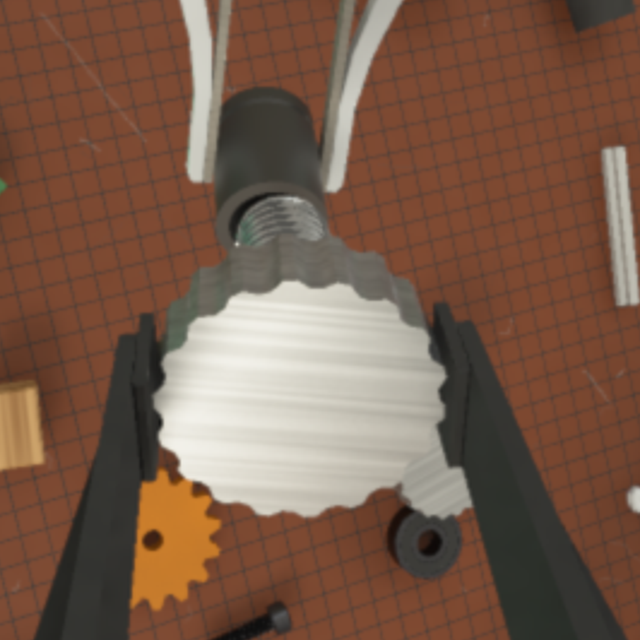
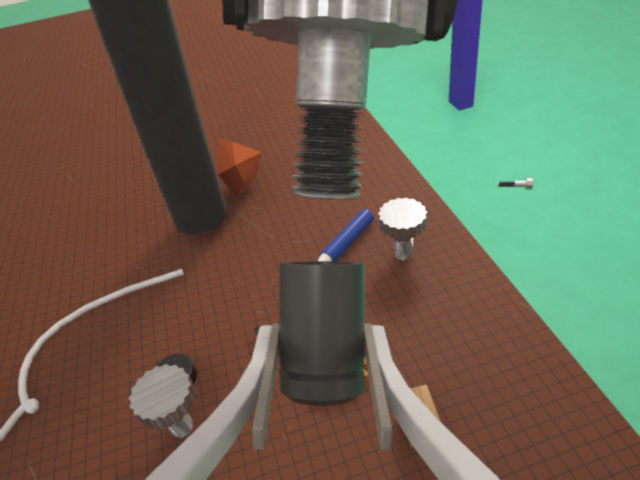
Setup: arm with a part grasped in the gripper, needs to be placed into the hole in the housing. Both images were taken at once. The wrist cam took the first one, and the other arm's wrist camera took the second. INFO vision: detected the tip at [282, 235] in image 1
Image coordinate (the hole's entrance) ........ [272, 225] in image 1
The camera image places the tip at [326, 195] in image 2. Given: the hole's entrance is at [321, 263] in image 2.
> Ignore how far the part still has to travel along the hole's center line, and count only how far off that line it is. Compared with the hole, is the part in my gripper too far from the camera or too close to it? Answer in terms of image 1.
It's too close to the camera.
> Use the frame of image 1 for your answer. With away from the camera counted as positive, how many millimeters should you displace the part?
12 mm
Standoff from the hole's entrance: 16 mm
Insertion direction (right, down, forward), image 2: [0.00, 1.00, -0.01]
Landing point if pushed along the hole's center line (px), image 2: [326, 265]
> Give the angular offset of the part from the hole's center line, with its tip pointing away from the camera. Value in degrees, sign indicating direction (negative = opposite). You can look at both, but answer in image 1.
+13
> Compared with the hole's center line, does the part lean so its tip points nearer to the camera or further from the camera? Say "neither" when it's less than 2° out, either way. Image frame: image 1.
Further
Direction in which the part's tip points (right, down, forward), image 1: [-0.06, -0.48, 0.87]
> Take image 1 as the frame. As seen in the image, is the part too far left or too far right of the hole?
Too far right
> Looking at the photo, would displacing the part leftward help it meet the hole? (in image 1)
Yes
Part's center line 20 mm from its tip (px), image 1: [289, 298]
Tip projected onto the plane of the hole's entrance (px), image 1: [276, 176]
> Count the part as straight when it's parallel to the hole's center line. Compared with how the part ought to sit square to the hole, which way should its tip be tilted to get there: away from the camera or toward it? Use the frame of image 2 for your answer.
Toward it
